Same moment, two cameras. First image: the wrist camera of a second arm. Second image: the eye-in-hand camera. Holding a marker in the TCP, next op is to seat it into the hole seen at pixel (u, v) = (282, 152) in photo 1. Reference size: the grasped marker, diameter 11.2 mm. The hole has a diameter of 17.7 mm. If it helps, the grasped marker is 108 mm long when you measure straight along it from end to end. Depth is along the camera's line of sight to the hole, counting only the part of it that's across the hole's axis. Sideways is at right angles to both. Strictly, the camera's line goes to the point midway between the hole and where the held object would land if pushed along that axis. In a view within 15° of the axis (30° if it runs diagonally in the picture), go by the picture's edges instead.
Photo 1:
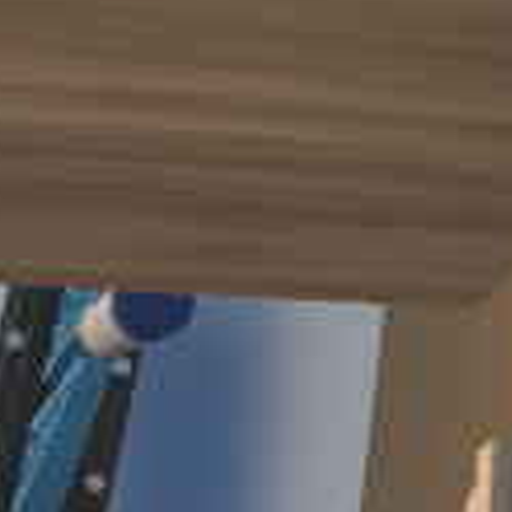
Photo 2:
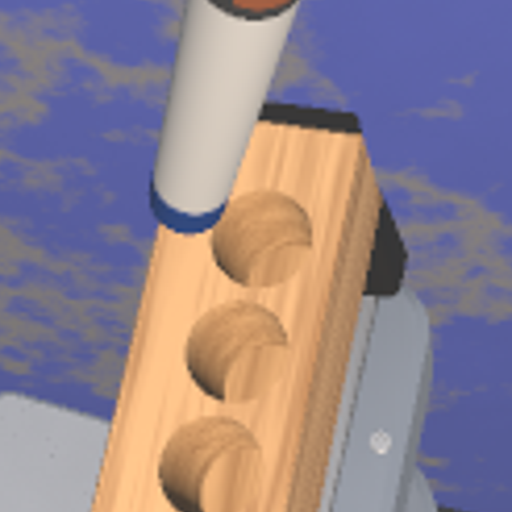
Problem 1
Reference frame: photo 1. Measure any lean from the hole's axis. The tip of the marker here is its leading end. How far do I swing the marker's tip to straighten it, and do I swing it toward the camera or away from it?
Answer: 17°, away from the camera
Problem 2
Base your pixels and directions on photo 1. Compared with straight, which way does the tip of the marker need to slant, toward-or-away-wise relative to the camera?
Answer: Away from the camera
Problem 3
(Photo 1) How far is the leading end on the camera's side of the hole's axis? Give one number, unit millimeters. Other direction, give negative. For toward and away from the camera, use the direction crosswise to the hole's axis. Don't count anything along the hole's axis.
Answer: 5.2
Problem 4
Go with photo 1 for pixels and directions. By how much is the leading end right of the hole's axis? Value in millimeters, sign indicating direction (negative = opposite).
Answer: -5.6
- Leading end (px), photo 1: (156, 298)
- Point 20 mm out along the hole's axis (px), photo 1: (242, 225)
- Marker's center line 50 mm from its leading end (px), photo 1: (120, 321)
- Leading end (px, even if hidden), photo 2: (187, 199)
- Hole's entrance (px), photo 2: (261, 238)
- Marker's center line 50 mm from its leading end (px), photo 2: (225, 59)
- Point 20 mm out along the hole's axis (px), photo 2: (239, 201)
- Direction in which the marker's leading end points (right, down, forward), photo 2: [-0.16, 0.26, 0.95]
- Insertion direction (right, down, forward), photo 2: [0.14, 0.27, 0.95]
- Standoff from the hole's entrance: 41.4 mm
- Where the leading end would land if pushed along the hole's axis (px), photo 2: (240, 277)
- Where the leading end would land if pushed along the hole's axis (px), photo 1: (221, 164)
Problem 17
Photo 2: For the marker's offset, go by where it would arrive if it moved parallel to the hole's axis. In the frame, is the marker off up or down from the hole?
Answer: down
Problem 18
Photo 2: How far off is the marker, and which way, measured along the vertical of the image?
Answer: 6.8 mm toward the bottom
